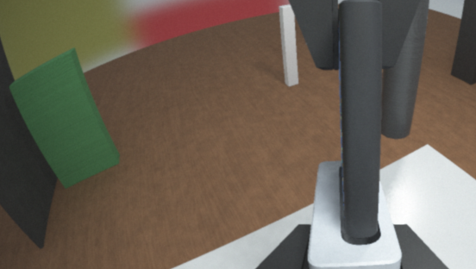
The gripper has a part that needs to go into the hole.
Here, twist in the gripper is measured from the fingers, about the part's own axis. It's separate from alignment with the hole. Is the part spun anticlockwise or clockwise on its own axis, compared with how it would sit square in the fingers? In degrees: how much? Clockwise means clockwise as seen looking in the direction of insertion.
clockwise, 1°
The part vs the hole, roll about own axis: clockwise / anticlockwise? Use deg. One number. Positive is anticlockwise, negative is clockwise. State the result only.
0
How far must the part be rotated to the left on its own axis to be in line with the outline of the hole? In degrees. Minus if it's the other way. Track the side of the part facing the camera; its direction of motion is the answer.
0
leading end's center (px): [356, 193]
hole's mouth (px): [356, 195]
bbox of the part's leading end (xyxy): [343, 163, 374, 238]
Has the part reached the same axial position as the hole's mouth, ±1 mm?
yes
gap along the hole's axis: 0.6 mm
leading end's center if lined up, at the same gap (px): [356, 193]
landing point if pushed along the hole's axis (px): [356, 194]
